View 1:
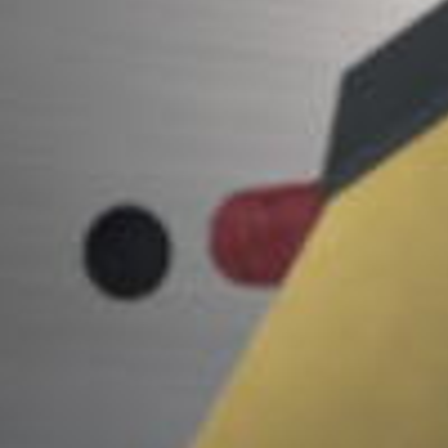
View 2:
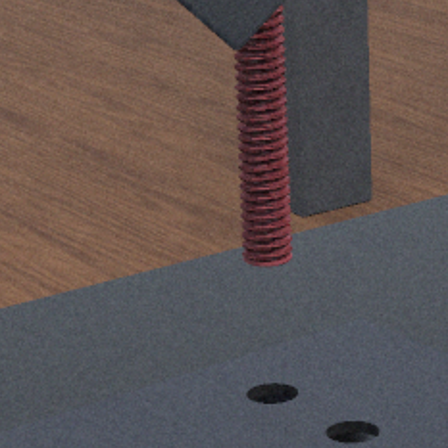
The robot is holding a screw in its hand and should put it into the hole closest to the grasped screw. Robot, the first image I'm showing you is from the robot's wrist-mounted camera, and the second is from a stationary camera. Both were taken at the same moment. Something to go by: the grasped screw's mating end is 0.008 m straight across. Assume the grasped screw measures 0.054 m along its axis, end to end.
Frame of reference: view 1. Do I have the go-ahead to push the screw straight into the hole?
Yes. It's lined up and straight, so push it straight in.

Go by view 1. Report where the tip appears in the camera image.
[250, 238]

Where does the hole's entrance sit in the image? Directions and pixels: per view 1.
[127, 252]

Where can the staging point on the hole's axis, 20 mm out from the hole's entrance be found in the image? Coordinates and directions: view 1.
[235, 242]

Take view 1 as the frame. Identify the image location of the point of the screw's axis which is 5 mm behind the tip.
[280, 235]

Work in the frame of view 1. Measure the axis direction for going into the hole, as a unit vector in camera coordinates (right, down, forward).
[-0.58, 0.14, 0.80]

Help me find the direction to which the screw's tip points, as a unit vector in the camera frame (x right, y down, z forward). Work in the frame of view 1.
[-0.58, 0.14, 0.80]

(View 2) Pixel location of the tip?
[267, 259]

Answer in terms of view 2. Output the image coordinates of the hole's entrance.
[272, 393]

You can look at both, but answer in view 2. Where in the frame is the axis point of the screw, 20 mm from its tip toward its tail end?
[262, 135]

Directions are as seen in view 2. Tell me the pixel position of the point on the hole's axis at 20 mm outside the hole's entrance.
[267, 275]

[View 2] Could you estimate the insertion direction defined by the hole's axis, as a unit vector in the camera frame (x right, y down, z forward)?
[0.02, 0.94, 0.35]

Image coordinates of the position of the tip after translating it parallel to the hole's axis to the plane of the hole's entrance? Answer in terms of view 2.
[272, 393]

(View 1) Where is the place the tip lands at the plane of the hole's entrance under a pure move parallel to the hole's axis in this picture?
[127, 250]

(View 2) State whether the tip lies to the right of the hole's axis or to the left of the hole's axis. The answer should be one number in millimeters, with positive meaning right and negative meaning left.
0.1

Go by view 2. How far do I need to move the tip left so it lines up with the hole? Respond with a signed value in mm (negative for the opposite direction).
0.1
